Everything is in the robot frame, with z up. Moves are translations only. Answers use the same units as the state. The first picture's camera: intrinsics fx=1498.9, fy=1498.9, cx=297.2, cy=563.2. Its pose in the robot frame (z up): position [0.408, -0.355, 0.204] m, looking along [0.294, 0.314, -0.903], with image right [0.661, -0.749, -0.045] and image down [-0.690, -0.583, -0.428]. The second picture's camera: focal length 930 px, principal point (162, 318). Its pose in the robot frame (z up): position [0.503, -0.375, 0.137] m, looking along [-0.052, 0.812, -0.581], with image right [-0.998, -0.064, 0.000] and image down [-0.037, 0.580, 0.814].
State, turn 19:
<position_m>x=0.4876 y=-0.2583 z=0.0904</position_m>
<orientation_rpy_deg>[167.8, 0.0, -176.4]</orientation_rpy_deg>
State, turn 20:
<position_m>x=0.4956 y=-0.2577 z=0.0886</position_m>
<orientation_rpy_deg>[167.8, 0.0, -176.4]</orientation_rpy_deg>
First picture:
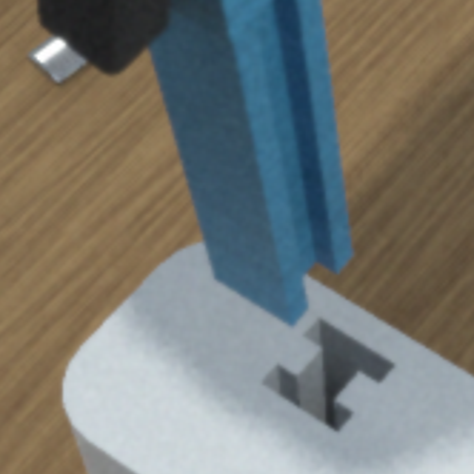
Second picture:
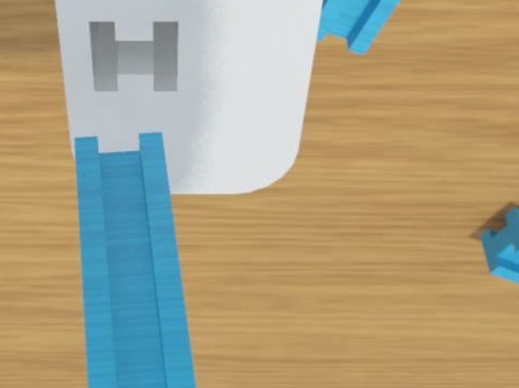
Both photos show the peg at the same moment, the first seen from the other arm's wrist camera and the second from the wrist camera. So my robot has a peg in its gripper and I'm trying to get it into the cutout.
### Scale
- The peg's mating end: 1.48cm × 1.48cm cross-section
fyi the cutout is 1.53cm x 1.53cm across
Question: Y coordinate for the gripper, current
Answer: -0.2577
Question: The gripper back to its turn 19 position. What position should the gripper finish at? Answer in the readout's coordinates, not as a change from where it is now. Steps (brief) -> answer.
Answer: Now at x=0.4956 y=-0.2577 z=0.0886
Move by x=-0.0080 y=-0.0006 z=0.0018
x: 0.4956 - 0.0080 = 0.4876
y: -0.2577 - 0.0006 = -0.2583
z: 0.0886 + 0.0018 = 0.0904
Answer: x=0.4876 y=-0.2583 z=0.0904
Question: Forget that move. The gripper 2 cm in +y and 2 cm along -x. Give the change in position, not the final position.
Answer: x=-0.0200 y=0.0200 z=0.0000
